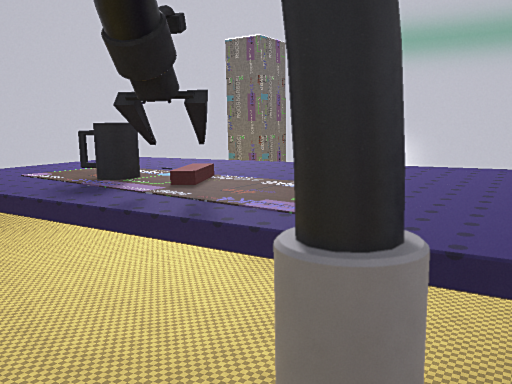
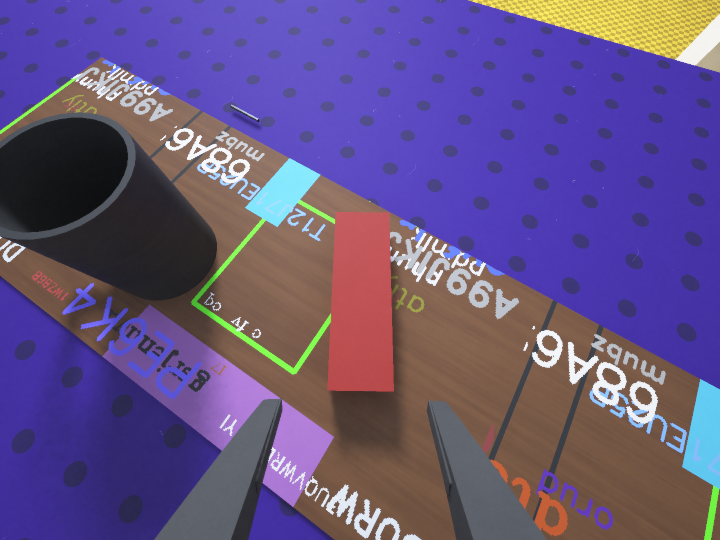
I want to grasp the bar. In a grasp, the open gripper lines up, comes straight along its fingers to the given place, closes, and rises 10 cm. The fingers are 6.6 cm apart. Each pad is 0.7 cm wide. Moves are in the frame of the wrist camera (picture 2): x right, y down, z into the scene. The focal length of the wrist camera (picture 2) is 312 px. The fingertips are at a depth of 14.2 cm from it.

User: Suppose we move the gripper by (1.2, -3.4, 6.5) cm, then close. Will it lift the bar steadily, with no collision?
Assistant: Yes.

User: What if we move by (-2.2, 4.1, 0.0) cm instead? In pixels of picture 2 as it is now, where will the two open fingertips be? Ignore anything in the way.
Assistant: (233, 494) and (379, 495)

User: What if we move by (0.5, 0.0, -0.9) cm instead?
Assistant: (289, 412) and (444, 414)

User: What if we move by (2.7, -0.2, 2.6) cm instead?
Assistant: (345, 379) and (467, 380)

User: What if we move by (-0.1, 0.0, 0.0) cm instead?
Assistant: (279, 403) and (424, 405)

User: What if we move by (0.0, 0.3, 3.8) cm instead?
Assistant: (298, 380) and (413, 382)

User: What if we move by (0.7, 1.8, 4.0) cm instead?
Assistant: (310, 405) and (424, 406)

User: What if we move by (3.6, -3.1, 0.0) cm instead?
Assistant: (361, 335) and (505, 337)

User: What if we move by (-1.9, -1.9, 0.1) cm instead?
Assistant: (242, 362) and (386, 363)
